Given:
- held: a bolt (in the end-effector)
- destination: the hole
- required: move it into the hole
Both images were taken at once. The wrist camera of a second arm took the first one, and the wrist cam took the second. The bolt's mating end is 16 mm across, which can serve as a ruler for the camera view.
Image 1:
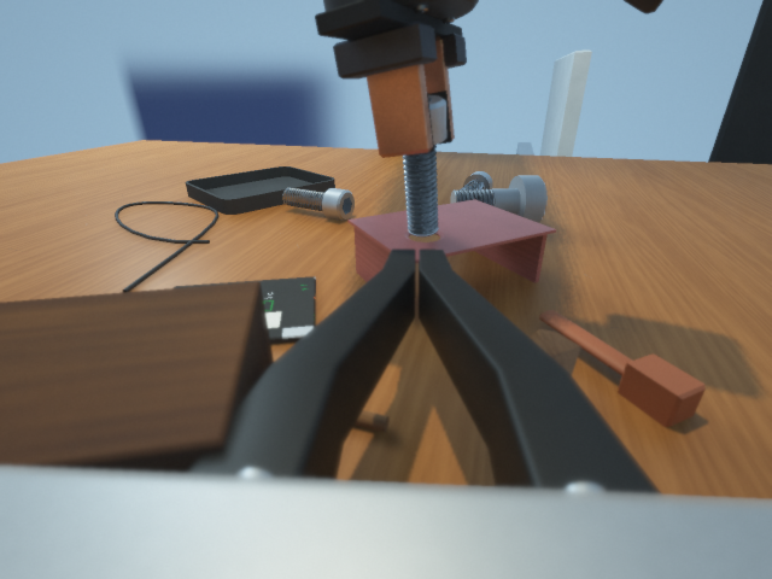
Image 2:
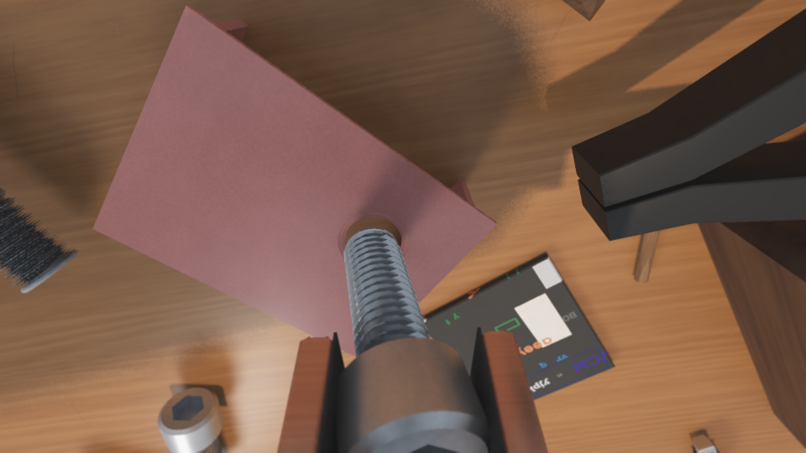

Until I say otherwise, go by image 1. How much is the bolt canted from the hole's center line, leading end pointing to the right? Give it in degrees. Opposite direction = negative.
4

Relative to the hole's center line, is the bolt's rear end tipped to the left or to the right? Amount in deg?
4° left

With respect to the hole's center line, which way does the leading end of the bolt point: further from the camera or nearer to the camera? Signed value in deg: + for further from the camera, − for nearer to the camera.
9

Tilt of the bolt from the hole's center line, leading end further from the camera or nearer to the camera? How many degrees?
9° further

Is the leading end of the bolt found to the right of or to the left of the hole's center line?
left

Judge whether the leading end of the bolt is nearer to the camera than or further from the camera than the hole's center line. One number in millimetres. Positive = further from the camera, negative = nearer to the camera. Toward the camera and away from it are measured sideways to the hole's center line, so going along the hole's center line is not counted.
1
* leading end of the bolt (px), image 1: (423, 230)
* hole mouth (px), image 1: (424, 235)
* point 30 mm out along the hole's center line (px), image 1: (426, 175)
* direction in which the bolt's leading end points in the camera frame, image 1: [0.09, 0.81, 0.58]
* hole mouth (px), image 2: (373, 242)
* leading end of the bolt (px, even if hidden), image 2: (371, 250)
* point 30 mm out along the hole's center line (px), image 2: (366, 315)
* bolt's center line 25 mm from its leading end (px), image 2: (384, 310)
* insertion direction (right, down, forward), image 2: [-0.02, -0.50, 0.87]
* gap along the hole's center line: 2 mm
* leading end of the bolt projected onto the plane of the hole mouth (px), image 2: (371, 245)
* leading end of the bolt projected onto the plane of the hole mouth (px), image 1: (423, 234)
